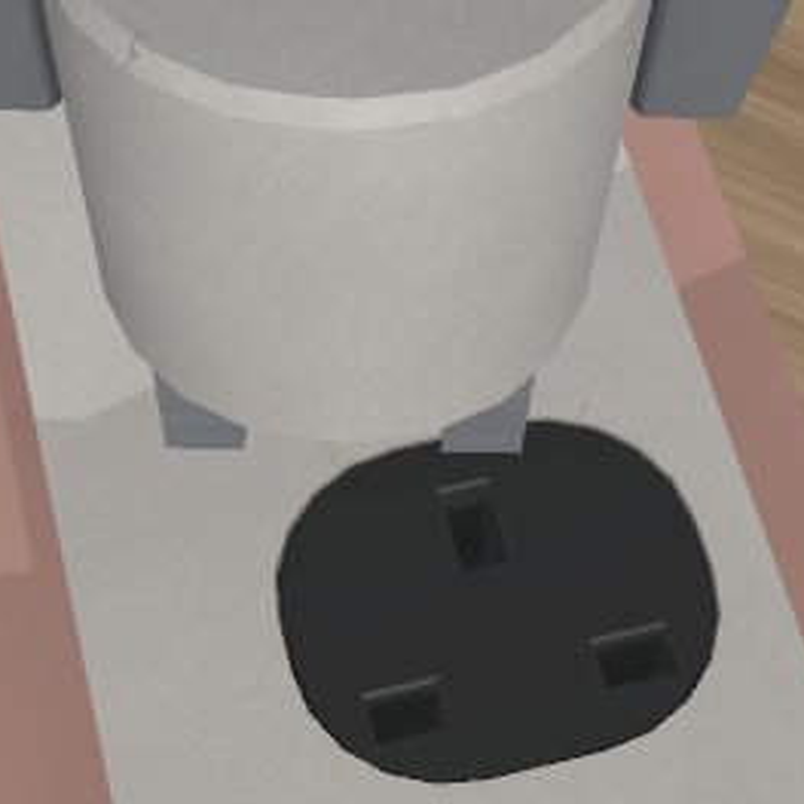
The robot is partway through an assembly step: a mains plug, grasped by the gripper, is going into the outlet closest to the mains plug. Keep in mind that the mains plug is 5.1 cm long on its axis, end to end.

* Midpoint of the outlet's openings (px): [494, 593]
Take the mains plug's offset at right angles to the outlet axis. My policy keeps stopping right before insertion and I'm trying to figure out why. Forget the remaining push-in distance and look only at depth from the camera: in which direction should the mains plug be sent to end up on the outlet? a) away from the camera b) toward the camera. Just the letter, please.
b
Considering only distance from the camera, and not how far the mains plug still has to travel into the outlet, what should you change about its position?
Move it closer to the camera
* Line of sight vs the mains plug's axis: 33 degrees
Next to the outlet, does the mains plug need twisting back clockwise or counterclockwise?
counterclockwise
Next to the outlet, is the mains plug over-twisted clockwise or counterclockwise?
clockwise
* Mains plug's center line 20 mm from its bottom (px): [346, 175]
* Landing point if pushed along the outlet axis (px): [360, 496]
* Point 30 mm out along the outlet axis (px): [504, 433]
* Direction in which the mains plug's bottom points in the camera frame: [0.00, 0.35, 0.94]
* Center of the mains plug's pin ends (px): [345, 330]
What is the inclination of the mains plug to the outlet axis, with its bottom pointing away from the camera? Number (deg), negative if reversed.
0
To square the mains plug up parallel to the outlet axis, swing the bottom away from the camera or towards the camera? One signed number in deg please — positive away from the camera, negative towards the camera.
0
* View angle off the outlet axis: 25 degrees
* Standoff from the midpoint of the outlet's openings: 0.0289 m
